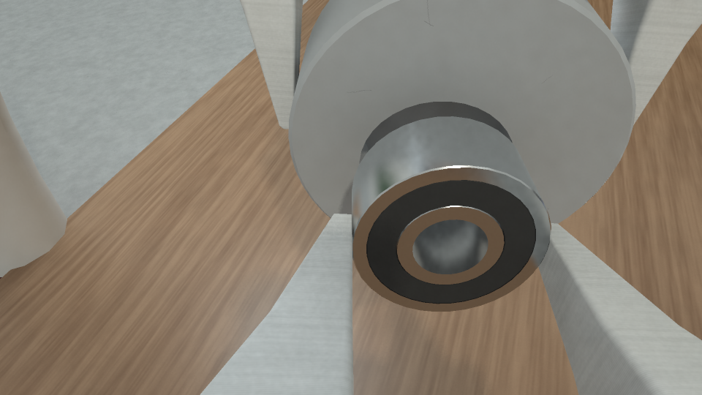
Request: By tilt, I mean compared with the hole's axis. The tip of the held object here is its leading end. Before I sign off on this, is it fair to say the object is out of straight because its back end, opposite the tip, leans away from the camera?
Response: No
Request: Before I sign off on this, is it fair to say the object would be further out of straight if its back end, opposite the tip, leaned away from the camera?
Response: No
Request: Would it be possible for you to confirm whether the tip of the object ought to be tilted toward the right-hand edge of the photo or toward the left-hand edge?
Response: It ought to be tilted toward the right-hand edge.
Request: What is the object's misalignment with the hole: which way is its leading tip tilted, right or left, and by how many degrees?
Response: Left, 3.7 degrees
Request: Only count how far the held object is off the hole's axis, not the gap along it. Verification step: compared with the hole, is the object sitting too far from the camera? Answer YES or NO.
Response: NO
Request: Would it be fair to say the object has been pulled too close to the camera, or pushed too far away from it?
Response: pulled
